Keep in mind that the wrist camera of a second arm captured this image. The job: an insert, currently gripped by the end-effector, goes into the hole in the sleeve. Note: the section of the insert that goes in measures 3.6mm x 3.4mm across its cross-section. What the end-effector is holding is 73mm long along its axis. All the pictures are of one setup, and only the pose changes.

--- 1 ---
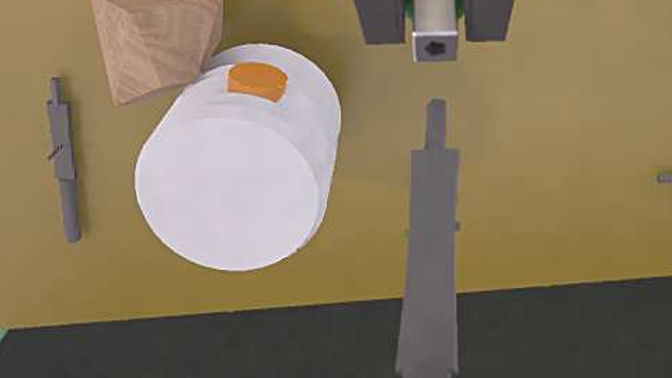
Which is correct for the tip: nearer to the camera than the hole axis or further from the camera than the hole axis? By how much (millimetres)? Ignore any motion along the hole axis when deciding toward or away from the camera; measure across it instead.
4 mm further
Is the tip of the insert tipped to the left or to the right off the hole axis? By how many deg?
3 degrees right
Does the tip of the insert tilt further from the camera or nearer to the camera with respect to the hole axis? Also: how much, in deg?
3 degrees nearer
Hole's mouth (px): (435, 48)
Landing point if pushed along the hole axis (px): (436, 62)

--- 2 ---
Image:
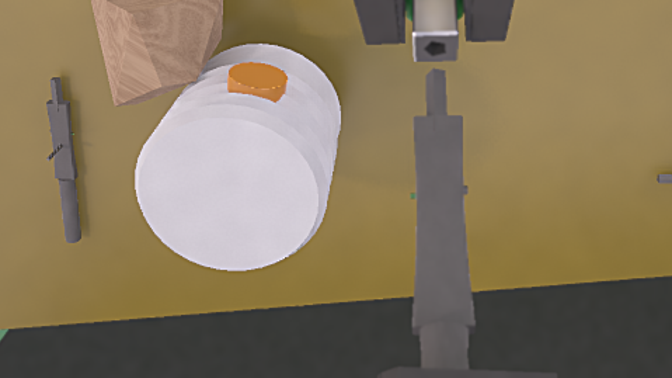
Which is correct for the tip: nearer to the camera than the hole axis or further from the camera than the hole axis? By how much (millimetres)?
0 mm
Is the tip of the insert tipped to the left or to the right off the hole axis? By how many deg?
0 degrees
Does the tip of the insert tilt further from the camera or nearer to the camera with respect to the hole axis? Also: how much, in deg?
0 degrees
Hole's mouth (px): (435, 48)
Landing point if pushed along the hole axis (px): (435, 48)

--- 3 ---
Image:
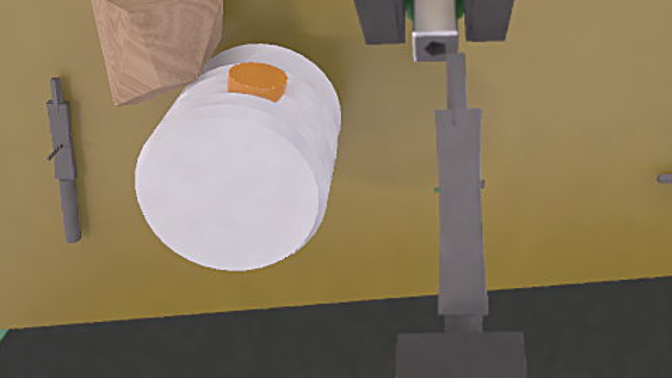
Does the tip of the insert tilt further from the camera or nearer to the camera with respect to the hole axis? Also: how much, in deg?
30 degrees nearer
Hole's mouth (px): (435, 48)
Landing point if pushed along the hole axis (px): (456, 47)
